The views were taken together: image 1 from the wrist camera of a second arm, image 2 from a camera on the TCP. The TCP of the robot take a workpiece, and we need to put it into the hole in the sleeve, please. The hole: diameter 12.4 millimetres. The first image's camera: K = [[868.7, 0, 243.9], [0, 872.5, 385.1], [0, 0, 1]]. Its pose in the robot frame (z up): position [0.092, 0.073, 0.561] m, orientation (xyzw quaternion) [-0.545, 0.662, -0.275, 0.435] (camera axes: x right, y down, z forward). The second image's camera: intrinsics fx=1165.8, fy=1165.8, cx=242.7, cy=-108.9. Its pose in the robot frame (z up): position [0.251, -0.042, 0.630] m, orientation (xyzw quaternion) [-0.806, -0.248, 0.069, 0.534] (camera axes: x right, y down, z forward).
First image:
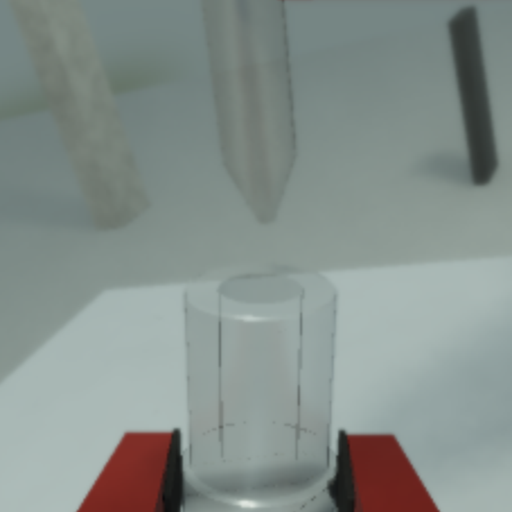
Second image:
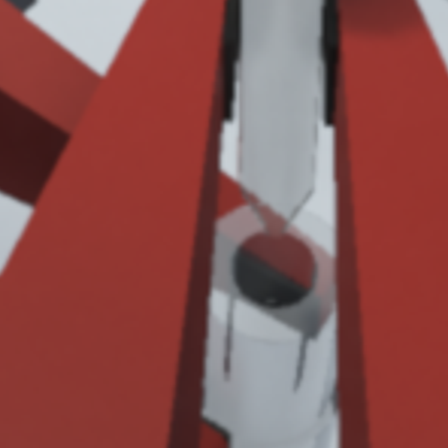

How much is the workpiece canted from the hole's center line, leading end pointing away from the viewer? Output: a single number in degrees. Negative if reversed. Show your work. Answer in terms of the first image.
If it were straight, the workpiece would be seen about 74° from end-on
It's seen about 67° from end-on
Its back end leans 74 - 67 = 7° toward the viewer, so its leading end points away from the viewer
Answer: 7

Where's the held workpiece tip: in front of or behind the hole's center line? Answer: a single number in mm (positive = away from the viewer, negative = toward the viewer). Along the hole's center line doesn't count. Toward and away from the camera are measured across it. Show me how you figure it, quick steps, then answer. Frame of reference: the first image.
The first image: leading end at (266, 220), hole at (260, 288)
The second image: leading end at (275, 230), hole at (274, 268)
Let g be the gap along the axis, d the offset away from the first image's camera, and s the offset to the right in the first image
s ≈ 0.7 mm
In the first image it looks 9.4 mm out along the axis: 0.94 g + 0.35 d = 9.4
In the second image it looks -0.5 mm across the axis (right is positive): 0.9 d - 0.44 s = -0.5
Solving: g = 10.1 mm, d = -0.2 mm
Answer: -0.2

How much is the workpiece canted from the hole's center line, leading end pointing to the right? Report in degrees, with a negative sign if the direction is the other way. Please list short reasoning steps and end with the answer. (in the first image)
Leading end at (266, 220)
20 mm back along its center line: (250, 74)
If it were straight, that would be at (267, 70)
The difference has a component of 17.1 px to the left
At about 7.73 px/mm, that's 17.1 / 7.73 = 2.2 mm
Its back end leans asin(2.2 / 20) = 6° that way, so its leading end points to the right
Answer: 6

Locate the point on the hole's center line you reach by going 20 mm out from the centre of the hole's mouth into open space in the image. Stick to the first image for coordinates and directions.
(261, 149)

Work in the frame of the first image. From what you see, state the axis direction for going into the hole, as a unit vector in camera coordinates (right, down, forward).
[0.00, 0.89, 0.45]

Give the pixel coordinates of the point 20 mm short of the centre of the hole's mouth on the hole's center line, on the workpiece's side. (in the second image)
(283, 183)

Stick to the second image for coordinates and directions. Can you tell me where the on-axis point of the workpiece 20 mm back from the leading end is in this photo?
(278, 119)

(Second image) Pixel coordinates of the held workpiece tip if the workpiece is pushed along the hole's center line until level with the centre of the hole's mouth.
(270, 271)

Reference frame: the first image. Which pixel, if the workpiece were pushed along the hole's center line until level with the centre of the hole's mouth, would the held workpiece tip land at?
(265, 288)

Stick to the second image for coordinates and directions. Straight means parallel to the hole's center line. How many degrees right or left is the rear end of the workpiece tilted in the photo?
3° left.

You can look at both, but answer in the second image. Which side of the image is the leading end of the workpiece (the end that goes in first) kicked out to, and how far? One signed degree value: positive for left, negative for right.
-3°

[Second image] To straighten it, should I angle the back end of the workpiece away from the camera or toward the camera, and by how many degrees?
Toward the camera, 9 degrees

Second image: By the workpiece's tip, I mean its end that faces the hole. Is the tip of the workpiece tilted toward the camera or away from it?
toward

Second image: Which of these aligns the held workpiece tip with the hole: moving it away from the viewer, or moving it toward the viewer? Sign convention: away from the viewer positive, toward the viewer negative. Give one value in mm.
0.6

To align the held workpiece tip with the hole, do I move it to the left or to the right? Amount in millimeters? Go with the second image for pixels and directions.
0.5 mm right
